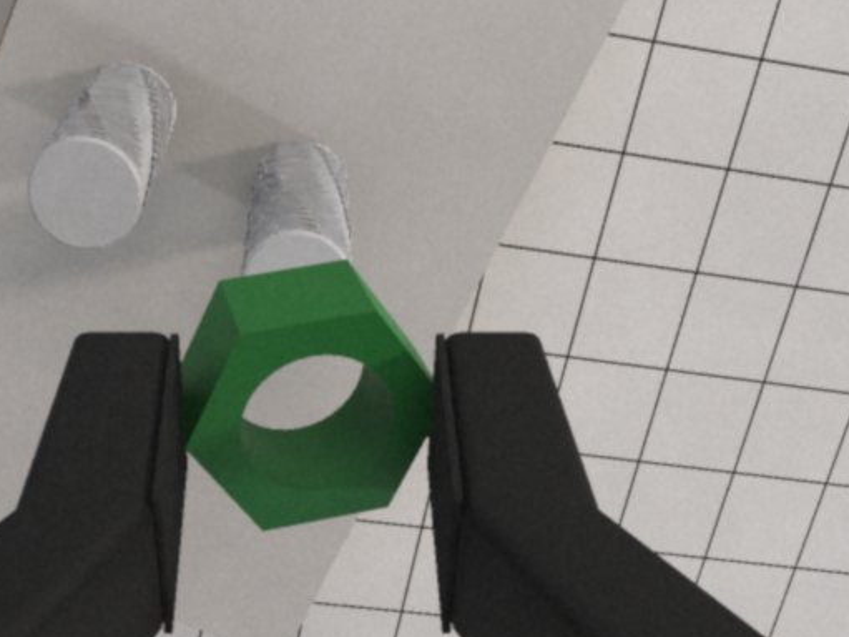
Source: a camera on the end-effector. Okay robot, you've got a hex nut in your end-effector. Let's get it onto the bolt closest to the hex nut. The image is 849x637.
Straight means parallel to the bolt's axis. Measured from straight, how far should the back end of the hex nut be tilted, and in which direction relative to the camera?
7°, toward the camera

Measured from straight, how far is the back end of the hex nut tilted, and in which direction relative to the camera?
7°, away from the camera

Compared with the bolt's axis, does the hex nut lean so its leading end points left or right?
Left

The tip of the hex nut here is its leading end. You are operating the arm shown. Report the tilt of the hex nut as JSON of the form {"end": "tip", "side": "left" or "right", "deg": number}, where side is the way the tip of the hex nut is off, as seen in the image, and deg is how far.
{"end": "tip", "side": "left", "deg": 13}

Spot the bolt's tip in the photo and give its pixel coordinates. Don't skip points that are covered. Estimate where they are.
[297, 285]

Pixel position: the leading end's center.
[292, 366]

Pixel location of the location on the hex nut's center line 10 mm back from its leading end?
[317, 423]

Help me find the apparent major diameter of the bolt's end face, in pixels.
112

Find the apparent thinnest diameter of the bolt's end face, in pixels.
106

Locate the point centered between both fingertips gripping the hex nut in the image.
[307, 400]

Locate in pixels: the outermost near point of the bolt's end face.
[298, 231]

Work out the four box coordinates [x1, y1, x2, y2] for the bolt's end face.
[241, 231, 353, 338]

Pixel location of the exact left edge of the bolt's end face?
[241, 284]

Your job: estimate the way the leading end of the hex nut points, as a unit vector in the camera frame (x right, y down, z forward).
[-0.22, -0.50, 0.84]

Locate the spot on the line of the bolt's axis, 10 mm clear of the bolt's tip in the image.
[296, 319]

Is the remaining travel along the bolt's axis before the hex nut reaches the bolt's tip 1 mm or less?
No

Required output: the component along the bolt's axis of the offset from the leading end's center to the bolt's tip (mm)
22.9

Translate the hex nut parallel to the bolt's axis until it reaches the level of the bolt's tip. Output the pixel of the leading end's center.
[294, 283]

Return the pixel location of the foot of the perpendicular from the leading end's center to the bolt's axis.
[294, 369]
